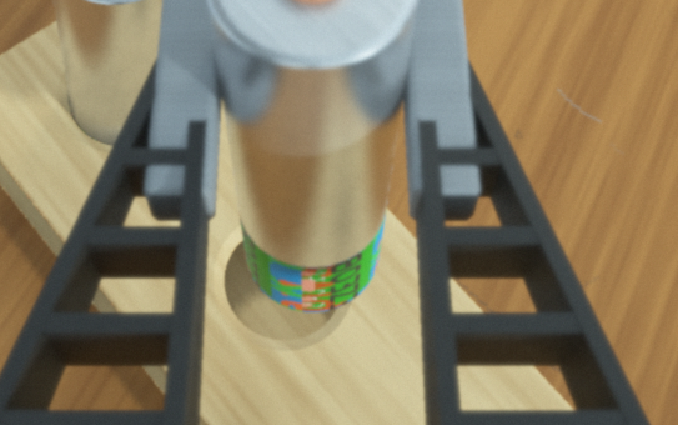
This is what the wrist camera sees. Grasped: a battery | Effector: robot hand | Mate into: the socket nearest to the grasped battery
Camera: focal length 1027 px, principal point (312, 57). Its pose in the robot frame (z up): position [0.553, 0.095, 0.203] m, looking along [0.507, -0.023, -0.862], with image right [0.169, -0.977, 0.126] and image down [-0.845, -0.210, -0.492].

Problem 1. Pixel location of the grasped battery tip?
(312, 247)
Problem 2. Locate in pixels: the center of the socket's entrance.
(284, 279)
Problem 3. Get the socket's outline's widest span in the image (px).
120 px
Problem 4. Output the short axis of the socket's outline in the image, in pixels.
115 px
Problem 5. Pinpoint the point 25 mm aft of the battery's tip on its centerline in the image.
(312, 176)
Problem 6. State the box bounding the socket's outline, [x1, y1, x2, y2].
[224, 222, 342, 339]
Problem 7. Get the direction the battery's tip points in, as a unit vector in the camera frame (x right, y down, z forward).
[0.00, 0.54, 0.84]
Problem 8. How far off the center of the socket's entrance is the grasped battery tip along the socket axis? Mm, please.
29.0 mm
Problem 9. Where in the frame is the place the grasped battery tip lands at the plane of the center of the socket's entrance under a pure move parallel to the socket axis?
(292, 301)
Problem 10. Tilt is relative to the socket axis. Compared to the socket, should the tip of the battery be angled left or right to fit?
Left.
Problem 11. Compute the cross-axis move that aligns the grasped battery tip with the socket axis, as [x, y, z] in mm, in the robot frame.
[3.6, 2.2, 0.0]
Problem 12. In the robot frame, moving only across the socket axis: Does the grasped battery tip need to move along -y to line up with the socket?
No
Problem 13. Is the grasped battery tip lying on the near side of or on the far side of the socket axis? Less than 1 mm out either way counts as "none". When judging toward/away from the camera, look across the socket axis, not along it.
Near side
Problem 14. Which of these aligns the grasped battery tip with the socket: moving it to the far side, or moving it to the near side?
Far side
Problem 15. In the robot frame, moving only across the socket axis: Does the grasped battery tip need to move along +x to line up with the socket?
Yes
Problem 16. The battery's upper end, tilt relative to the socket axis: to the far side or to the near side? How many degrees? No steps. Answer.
0°
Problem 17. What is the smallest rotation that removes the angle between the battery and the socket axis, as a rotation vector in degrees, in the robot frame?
[8, -2, 0]
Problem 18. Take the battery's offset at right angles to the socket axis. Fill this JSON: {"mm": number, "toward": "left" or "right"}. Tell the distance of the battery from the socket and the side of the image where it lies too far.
{"mm": 2.7, "toward": "right"}
